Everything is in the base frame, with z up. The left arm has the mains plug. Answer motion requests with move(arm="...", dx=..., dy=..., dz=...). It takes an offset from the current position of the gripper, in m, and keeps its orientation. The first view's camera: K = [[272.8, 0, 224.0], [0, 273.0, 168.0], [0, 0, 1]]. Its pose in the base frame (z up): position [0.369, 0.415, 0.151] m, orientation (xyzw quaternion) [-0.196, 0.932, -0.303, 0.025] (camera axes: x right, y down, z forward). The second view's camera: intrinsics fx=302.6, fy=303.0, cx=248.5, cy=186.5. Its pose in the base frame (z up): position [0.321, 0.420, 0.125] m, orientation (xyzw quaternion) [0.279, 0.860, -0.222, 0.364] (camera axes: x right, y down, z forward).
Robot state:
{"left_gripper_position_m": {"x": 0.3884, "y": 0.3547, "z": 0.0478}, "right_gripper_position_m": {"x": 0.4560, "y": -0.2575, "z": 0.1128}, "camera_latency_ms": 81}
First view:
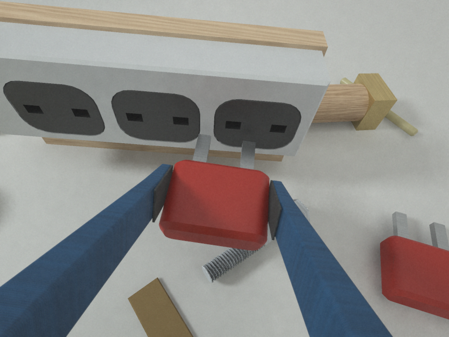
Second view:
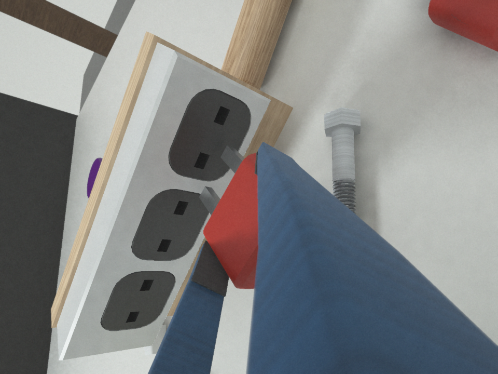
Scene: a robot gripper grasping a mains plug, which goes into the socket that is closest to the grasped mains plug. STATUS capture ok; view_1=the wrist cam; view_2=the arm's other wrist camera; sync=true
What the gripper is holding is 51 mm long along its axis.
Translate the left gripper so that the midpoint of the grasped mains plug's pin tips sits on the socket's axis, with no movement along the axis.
move(arm="left", dx=-0.0126, dy=-0.0046, dz=0.0068)

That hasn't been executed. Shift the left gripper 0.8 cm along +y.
move(arm="left", dx=0.0000, dy=0.0080, dz=0.0000)
